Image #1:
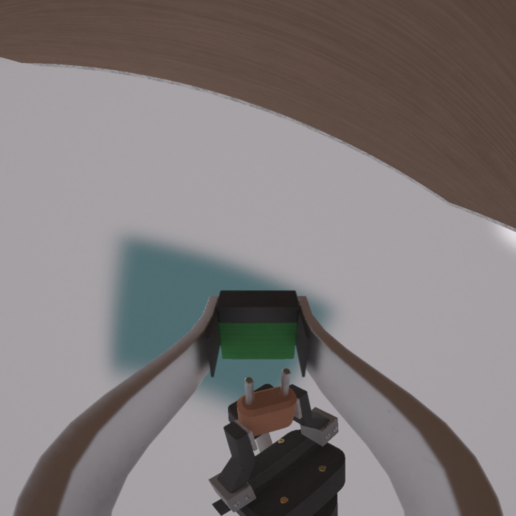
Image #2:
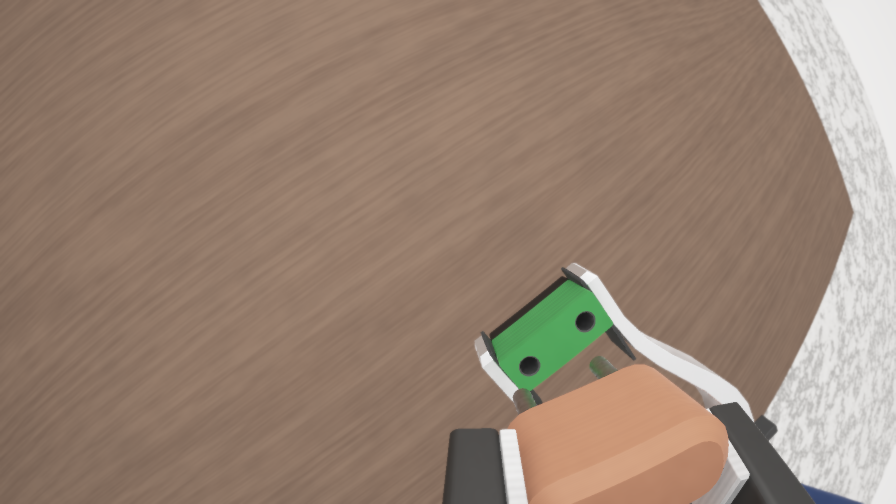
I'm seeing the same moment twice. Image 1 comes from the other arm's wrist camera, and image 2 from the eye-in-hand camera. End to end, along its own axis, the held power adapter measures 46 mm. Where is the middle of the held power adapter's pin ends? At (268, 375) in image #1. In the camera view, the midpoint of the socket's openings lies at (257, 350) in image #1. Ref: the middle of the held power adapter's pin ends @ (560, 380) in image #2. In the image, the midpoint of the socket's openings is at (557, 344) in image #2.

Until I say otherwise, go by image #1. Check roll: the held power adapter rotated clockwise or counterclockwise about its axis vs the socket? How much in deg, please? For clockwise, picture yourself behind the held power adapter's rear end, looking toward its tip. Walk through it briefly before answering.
Across its tip, its midline runs from (244, 380) to (290, 369)
Matched to the socket, that would run from (243, 375) to (291, 374)
So it's rolled about 17° clockwise
Answer: 17 deg clockwise

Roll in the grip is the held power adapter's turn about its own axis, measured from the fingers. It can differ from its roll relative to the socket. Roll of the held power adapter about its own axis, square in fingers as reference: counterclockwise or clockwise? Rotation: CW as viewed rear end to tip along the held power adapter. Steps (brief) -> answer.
Across its tip, its midline runs from (244, 380) to (290, 369)
Square in the fingers, that would run from (248, 386) to (285, 364)
So it's rolled about 22° counterclockwise
Answer: counterclockwise

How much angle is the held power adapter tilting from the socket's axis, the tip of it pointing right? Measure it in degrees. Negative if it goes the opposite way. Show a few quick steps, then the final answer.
Tip at (268, 375)
30 mm back along its center line: (266, 409)
If it were straight, that would be at (266, 409)
The difference has a component of 0.0 px left
At about 1.81 px/mm, that's 0.0 / 1.81 = 0.0 mm
Its rear end leans asin(0.0 / 30) = 0° that way
Answer: 0
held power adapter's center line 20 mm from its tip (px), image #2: (586, 419)
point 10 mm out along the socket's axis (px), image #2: (568, 356)
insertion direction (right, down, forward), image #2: [-0.01, -0.10, 1.00]
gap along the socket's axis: 16.9 mm
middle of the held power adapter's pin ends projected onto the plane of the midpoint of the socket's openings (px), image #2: (544, 356)
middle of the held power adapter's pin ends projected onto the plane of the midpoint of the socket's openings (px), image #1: (268, 350)
